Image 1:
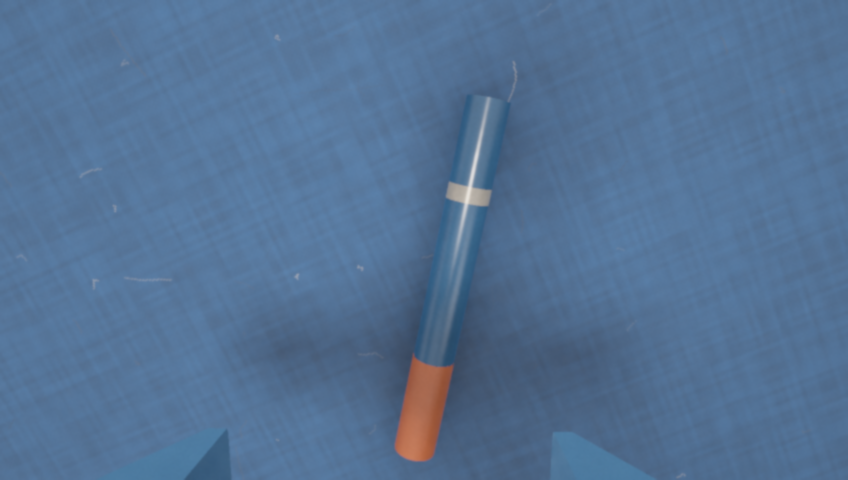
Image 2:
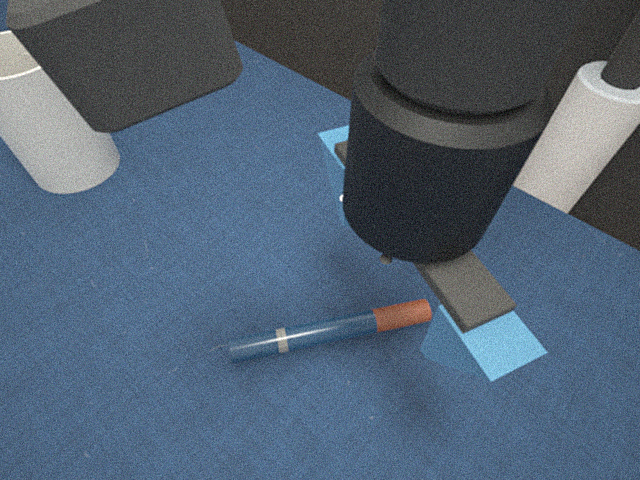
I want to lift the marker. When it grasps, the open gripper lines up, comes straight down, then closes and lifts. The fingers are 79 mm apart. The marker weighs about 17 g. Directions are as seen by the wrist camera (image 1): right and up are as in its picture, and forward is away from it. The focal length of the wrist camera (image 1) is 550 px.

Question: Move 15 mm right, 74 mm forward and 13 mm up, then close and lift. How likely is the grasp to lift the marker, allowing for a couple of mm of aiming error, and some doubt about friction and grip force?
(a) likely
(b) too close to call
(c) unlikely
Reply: b

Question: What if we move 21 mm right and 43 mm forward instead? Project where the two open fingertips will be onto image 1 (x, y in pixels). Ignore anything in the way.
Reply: (342, 404) and (586, 407)

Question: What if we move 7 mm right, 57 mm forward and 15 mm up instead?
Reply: (307, 350) and (533, 352)
